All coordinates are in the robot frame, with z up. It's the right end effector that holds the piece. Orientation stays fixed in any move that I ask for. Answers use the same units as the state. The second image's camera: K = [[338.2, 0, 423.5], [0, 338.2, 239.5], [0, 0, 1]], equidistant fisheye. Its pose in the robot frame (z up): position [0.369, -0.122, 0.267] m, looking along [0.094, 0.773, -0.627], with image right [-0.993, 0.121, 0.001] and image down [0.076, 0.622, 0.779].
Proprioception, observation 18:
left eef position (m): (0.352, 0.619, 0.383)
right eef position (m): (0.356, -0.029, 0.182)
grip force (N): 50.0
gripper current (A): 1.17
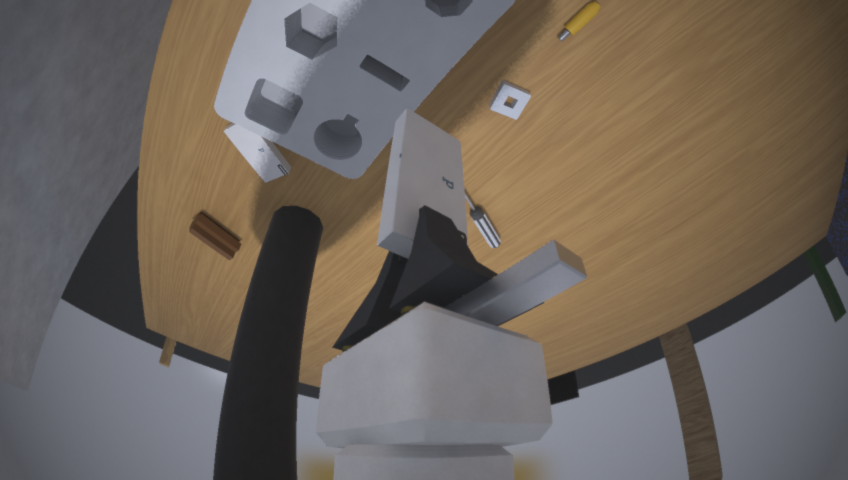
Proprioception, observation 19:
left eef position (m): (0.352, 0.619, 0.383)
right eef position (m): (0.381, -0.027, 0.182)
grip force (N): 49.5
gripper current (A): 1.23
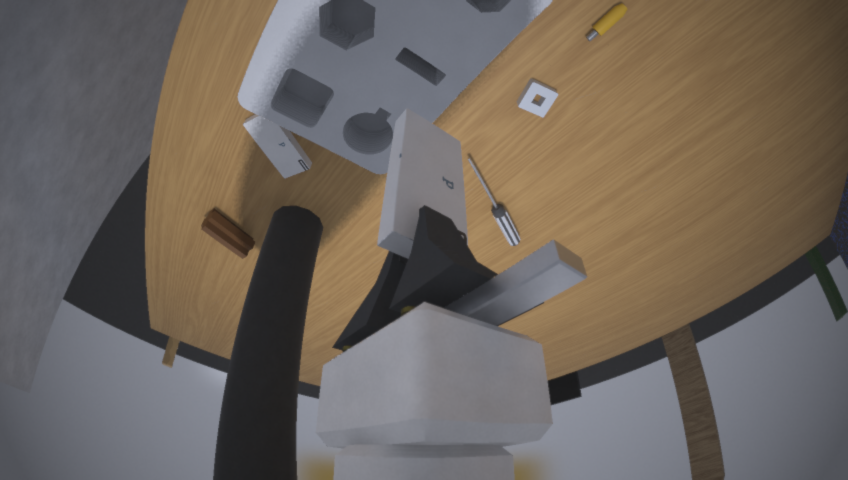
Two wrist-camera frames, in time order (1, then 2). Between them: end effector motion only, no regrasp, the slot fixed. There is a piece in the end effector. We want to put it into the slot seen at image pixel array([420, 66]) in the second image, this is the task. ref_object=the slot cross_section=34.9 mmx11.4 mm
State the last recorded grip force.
49.5 N
